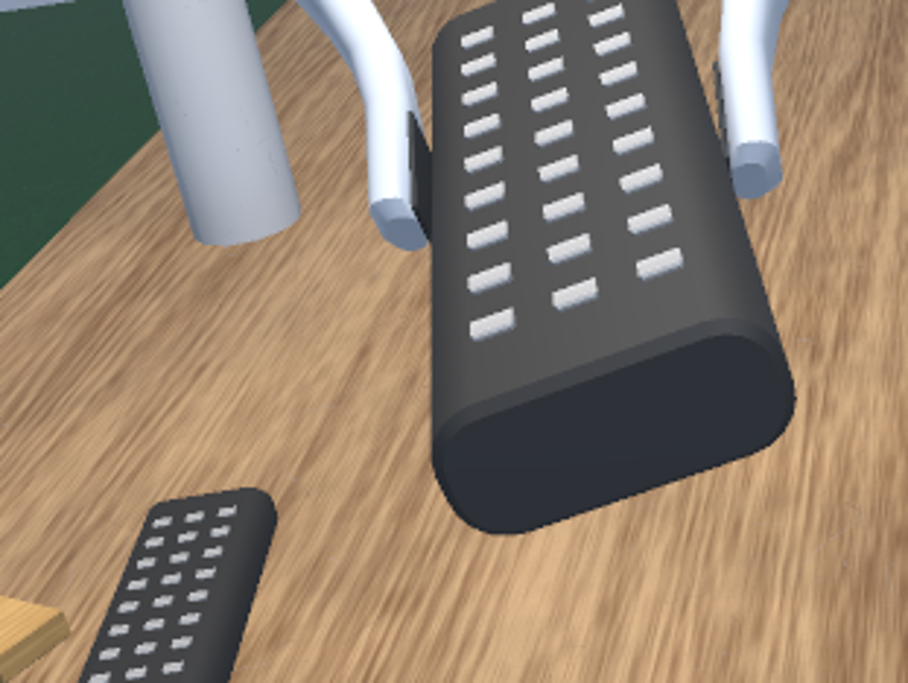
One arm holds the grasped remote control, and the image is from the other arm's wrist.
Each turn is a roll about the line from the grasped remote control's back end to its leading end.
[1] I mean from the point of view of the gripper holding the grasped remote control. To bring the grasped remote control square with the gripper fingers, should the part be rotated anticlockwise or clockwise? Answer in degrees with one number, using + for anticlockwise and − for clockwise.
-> 9

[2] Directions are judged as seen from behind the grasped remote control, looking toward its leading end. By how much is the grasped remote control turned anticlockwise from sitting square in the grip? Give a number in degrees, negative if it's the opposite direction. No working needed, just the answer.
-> -9

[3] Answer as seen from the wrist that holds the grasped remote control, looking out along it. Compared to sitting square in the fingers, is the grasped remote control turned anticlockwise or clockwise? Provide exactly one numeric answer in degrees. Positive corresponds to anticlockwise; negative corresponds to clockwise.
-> -9
